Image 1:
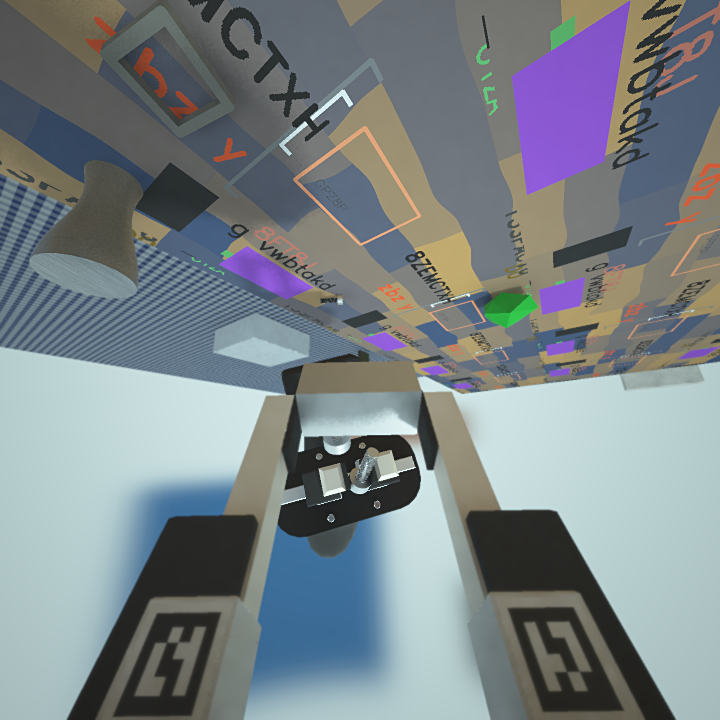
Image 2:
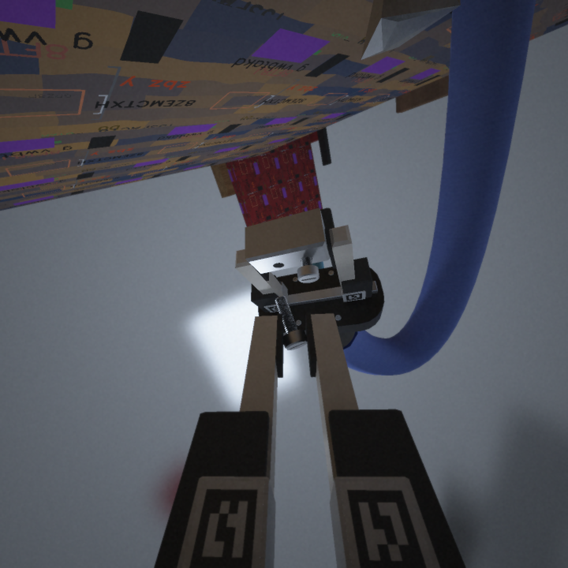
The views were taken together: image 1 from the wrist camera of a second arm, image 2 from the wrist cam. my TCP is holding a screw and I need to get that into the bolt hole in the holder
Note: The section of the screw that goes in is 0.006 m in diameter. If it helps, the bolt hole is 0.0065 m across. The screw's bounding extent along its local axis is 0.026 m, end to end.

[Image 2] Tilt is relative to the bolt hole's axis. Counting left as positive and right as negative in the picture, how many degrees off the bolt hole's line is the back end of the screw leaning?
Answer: -15°

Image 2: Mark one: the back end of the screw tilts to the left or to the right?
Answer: right
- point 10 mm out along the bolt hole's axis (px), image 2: (279, 281)
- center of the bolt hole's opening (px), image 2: (278, 265)
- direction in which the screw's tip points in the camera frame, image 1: [0.26, -0.79, -0.55]
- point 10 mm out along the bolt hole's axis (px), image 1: (375, 441)
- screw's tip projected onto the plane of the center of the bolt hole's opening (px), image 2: (277, 262)
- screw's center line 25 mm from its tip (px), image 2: (296, 344)
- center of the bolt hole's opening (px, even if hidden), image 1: (375, 424)
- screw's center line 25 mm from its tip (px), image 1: (358, 483)

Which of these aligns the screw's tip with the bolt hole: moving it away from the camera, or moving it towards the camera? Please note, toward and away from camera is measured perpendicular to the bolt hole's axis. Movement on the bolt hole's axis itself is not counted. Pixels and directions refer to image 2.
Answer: away

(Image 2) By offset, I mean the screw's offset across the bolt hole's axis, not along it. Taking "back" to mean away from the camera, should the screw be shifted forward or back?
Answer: back
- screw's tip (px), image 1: (372, 452)
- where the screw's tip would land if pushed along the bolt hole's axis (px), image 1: (373, 417)
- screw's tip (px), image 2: (280, 298)

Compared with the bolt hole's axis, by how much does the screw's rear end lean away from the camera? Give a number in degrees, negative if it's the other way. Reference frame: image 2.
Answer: -8

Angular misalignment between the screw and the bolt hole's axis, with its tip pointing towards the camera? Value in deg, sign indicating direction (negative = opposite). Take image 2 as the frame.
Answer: -8
